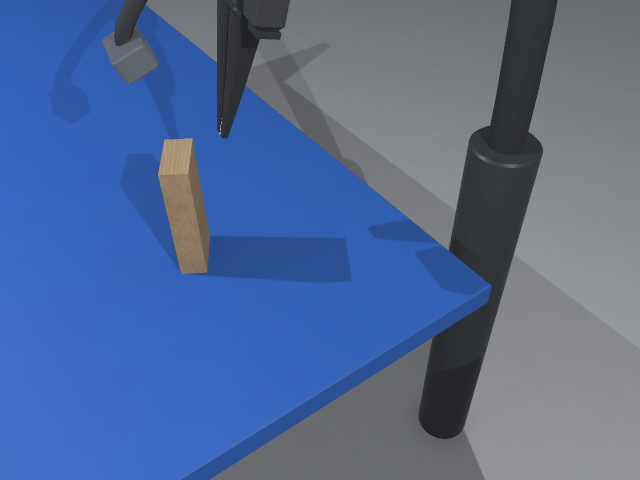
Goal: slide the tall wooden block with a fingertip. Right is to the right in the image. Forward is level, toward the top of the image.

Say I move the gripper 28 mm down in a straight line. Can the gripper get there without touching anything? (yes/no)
yes
